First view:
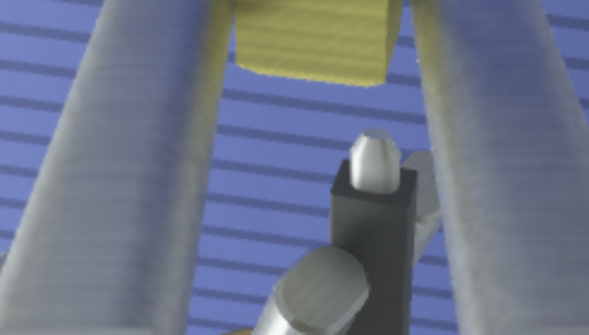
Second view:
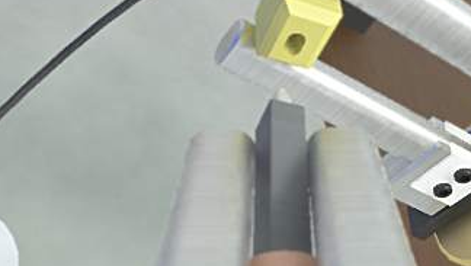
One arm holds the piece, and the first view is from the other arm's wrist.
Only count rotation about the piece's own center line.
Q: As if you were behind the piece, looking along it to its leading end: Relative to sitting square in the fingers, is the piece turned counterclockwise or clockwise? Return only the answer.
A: clockwise
